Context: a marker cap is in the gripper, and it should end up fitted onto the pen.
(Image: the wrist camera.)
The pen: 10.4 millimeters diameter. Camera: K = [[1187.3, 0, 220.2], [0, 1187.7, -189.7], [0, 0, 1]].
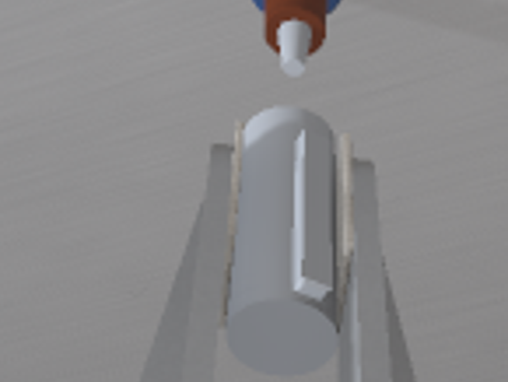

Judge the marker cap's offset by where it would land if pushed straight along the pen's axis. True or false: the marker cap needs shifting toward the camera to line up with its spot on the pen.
True

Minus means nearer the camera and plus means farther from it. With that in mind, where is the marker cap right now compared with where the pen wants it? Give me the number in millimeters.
+5 mm
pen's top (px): (293, 67)
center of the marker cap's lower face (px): (288, 140)
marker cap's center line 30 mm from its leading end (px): (282, 320)
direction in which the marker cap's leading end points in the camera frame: [0.07, -0.46, 0.88]
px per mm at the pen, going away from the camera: 5.4
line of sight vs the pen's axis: 39.7°
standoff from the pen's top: 10 mm
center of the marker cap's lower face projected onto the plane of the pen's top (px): (290, 93)
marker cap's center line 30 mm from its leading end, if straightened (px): (282, 320)
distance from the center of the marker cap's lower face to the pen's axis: 5 mm
